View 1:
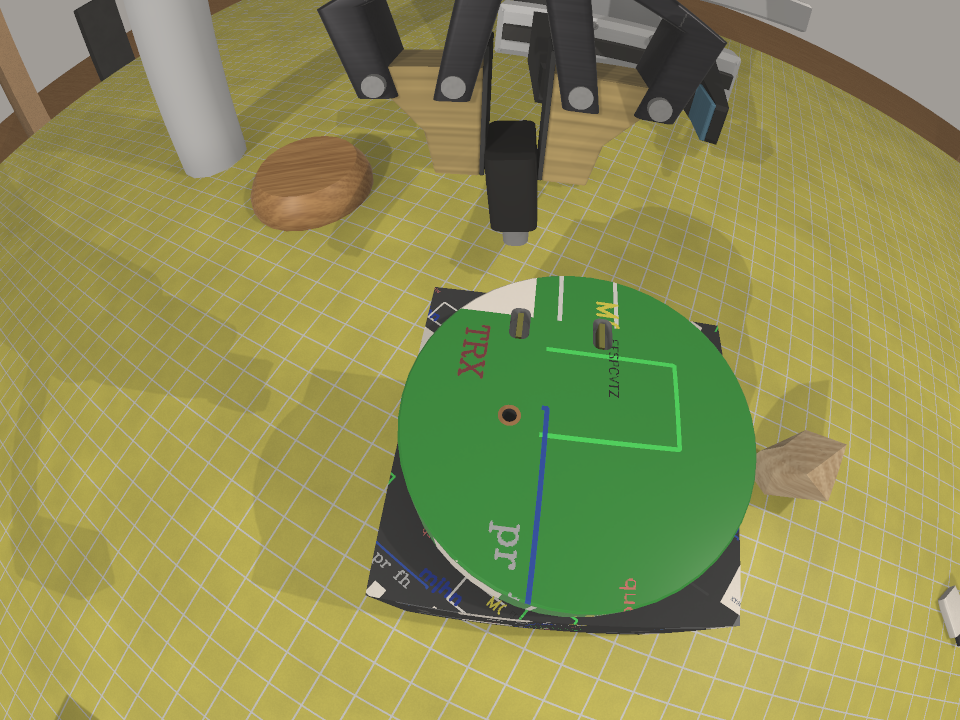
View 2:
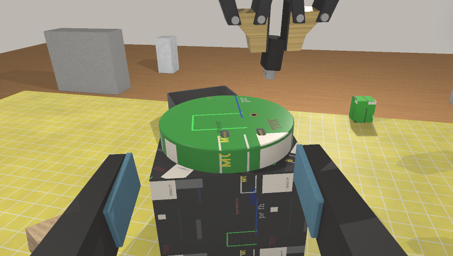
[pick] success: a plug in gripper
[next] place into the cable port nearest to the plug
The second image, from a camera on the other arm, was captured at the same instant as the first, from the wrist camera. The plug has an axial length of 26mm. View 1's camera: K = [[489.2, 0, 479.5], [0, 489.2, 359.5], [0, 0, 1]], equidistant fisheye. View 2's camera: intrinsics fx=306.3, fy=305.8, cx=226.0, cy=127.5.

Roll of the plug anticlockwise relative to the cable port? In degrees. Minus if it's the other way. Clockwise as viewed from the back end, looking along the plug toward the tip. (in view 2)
3

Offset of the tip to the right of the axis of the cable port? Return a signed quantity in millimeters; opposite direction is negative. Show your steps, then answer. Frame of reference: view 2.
Tip at (268, 77), cable port at (260, 131)
Gap along the axis ≈ 39.7 mm
Pushed straight in, it lands at (266, 130)
Its miss has a component of 5.3 px to the right
Scale that way ≈ 1.4 px/mm
Offset = 5.3 / 1.4 = 3.8 mm
Final answer: 3.8

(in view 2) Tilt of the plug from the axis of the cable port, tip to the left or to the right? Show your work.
Tip at (268, 77)
20 mm back along its center line: (273, 47)
If it were straight, that would be at (269, 46)
The difference has a component of 3.6 px to the right
At about 1.58 px/mm, that's 3.6 / 1.58 = 2.3 mm
Its back end leans asin(2.3 / 20) = 7° that way, so its tip points to the left
Final answer: left

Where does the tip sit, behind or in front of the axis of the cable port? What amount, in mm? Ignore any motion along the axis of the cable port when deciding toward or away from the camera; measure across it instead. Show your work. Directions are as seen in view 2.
View 2: tip at (268, 77), cable port at (260, 131)
View 1: tip at (516, 230), cable port at (520, 323)
Let g be the gap along the axis, d the offset away from view 2's camera, and s the offset to the right in view 2
s ≈ 3.8 mm
In view 2 it looks 36.7 mm out along the axis: 0.9 g + 0.44 d = 36.7
In view 1 it looks 22.3 mm out along the axis: 0.6 g - 0.79 d + 0.14 s = 22.3
Solving: g = 39.6 mm, d = 2.5 mm
Final answer: behind, 2.5 mm

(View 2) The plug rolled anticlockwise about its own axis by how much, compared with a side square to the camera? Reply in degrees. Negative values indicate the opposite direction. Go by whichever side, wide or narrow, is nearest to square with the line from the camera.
16
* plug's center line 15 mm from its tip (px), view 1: (513, 181)
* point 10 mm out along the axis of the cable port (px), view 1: (523, 302)
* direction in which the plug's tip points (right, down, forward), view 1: [0.09, 0.54, 0.84]
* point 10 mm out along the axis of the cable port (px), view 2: (261, 119)
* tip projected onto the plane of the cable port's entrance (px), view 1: (506, 325)
